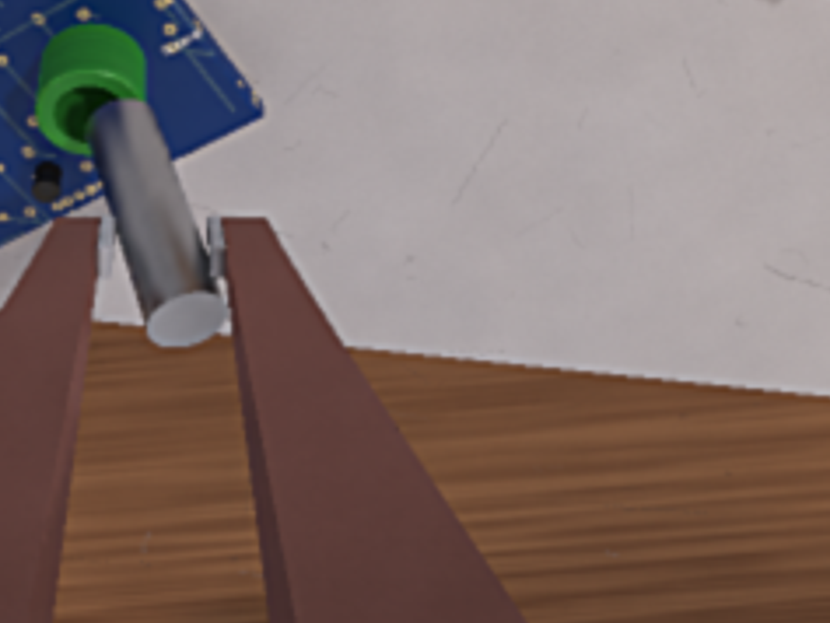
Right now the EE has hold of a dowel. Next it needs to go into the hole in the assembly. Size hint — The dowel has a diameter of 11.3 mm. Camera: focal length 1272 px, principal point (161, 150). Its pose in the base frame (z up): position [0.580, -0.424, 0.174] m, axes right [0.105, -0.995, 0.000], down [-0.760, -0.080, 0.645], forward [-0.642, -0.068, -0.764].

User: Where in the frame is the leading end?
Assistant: (120, 126)
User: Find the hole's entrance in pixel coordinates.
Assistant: (90, 115)
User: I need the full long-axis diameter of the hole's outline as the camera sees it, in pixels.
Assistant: 74 px
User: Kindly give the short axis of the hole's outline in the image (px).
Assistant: 58 px
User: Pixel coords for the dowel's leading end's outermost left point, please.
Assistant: (85, 131)
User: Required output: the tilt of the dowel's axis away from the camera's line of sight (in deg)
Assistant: 45 degrees
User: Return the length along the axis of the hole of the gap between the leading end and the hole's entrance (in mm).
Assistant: 3.3 mm
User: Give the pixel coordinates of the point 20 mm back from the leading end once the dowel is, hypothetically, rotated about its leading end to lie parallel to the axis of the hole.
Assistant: (117, 215)
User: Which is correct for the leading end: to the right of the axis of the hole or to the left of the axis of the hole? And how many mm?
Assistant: right, 4.9 mm
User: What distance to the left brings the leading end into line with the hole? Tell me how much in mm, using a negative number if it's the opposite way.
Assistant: 4.9
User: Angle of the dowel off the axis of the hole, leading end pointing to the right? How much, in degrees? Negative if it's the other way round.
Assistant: -15
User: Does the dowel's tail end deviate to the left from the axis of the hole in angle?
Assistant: no
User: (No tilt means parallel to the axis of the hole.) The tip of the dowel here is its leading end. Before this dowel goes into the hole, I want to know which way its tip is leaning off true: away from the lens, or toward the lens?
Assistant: Toward the lens
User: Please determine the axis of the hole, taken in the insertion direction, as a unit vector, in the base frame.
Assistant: [0.00, 0.00, -1.00]
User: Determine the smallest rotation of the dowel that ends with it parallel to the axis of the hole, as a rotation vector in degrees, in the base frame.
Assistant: [-15, 3, 0]
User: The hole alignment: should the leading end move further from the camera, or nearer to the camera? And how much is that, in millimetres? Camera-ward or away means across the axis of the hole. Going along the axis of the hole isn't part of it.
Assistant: further, 0.7 mm
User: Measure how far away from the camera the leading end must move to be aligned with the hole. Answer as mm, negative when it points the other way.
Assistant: 0.7
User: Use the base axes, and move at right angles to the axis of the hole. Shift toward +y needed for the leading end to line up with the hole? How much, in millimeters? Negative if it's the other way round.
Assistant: 4.8
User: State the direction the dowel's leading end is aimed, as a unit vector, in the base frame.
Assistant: [0.05, 0.26, -0.96]
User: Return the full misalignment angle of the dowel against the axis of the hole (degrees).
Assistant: 15 degrees
